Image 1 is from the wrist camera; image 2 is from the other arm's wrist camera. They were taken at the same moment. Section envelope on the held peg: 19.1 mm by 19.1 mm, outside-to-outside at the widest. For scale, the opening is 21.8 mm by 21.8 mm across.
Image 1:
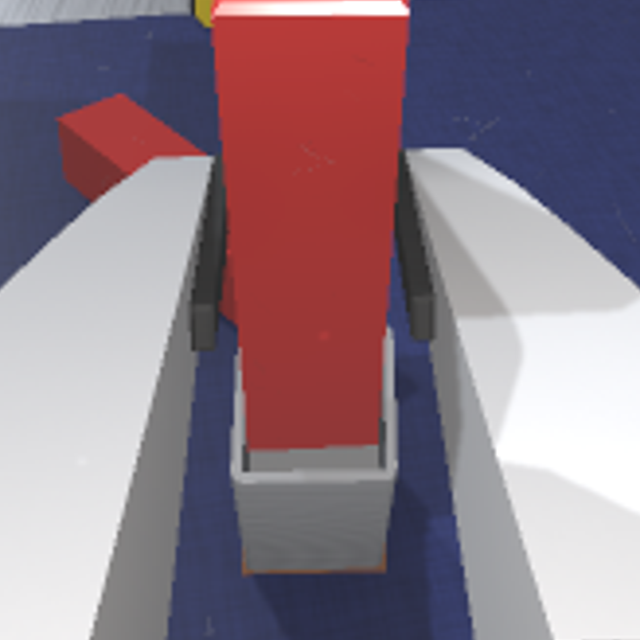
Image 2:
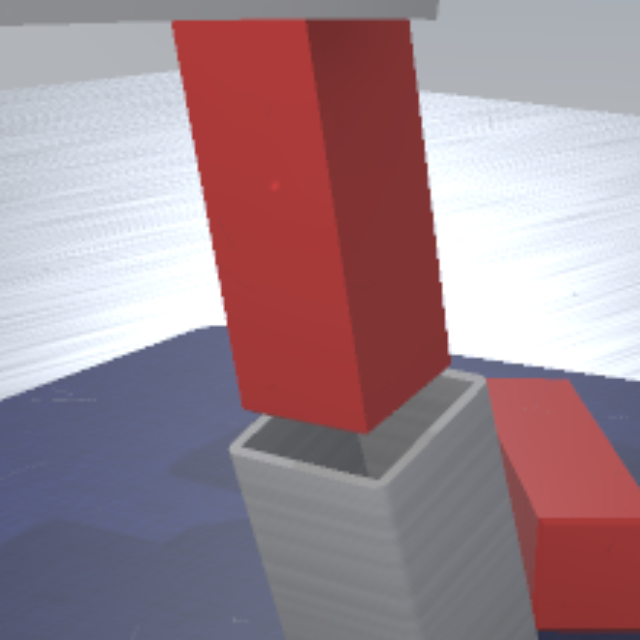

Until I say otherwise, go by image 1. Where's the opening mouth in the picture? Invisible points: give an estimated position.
(315, 400)

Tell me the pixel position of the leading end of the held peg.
(311, 392)

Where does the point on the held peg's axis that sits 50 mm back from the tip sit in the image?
(310, 189)

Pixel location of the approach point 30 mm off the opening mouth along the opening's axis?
(315, 316)

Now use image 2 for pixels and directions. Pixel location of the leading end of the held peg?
(348, 392)

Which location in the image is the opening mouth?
(357, 414)

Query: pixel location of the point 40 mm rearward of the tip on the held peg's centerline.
(301, 84)

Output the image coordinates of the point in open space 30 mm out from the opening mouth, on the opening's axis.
(305, 206)

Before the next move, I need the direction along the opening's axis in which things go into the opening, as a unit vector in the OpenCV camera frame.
[0.22, 0.74, 0.63]

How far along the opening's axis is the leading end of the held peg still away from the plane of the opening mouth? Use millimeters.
3.3 mm

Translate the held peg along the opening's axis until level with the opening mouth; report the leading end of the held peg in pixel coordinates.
(353, 414)

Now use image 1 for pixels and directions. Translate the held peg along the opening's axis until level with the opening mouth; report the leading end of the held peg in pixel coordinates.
(311, 400)

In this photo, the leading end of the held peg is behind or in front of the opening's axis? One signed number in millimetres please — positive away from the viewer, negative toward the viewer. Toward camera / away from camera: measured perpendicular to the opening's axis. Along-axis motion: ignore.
-0.1

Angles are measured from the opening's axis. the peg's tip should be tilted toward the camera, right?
no

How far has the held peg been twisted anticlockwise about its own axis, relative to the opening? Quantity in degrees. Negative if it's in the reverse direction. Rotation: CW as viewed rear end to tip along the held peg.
2.0

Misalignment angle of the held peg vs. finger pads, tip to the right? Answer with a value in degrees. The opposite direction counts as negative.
-0.6
